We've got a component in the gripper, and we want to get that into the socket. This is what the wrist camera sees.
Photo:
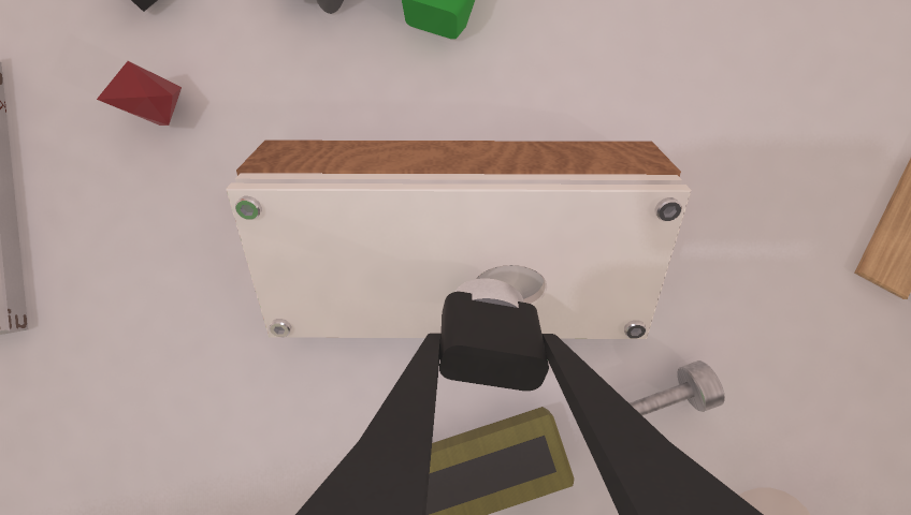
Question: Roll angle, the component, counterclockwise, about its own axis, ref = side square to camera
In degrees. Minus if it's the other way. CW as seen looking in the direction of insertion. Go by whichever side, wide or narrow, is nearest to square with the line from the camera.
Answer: -18

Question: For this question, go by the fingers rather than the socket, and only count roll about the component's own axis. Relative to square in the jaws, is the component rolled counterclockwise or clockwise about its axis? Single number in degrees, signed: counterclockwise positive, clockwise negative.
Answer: -12

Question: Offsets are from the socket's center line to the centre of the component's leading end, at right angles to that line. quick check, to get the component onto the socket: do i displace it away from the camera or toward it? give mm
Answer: away from the camera, 2.5 mm

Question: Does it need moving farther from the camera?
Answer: Yes.

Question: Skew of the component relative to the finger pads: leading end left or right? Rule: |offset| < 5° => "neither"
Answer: neither

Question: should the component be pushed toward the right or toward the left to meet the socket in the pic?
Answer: toward the right

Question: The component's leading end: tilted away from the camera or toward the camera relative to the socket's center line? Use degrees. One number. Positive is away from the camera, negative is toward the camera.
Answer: 0

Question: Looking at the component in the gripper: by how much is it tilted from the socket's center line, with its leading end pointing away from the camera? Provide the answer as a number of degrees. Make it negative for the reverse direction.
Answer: 0

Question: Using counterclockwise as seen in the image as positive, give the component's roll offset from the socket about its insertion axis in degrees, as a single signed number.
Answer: -12
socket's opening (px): [509, 288]
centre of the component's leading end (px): [488, 299]
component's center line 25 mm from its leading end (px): [493, 358]
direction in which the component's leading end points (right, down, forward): [0.00, -0.55, 0.83]
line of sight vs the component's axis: 39°

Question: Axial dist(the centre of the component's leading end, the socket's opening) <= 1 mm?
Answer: no
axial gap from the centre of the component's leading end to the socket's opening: 7.3 mm
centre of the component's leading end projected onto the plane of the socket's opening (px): [487, 284]
